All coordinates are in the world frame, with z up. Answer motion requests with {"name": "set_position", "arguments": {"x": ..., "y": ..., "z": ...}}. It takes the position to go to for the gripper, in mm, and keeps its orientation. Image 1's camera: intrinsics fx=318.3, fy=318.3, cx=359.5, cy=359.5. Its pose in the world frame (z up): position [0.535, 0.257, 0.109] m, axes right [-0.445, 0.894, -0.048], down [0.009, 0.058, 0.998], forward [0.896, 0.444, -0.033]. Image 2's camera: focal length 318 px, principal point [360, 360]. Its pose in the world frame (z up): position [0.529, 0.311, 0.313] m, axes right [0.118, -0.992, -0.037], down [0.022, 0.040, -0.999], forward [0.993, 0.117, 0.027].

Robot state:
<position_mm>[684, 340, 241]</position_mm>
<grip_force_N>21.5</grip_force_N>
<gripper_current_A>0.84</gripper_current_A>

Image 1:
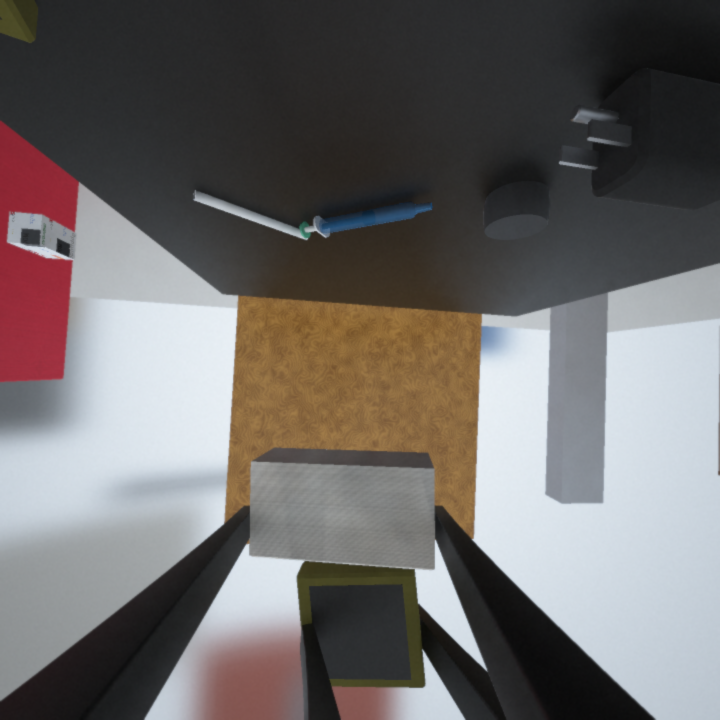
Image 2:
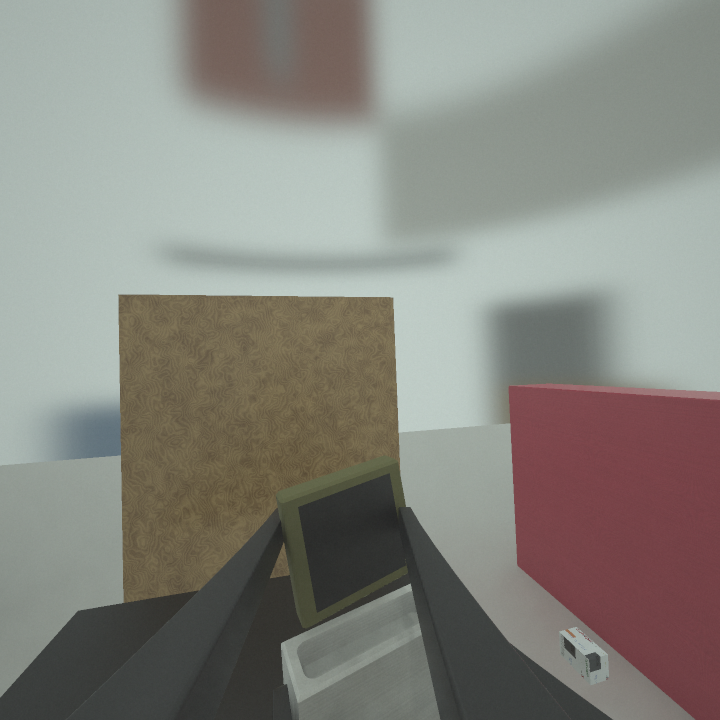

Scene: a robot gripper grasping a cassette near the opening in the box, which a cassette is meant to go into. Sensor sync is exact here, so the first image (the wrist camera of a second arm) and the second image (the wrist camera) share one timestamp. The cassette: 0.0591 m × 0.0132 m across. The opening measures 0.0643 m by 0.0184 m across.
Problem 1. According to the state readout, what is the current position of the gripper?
[684, 340, 241]

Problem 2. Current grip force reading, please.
21.5 N

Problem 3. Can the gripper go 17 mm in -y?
{"name": "set_position", "arguments": {"x": 684, "y": 323, "z": 241}}

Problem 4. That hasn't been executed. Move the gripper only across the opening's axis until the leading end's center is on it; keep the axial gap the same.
{"name": "set_position", "arguments": {"x": 677, "y": 336, "z": 241}}
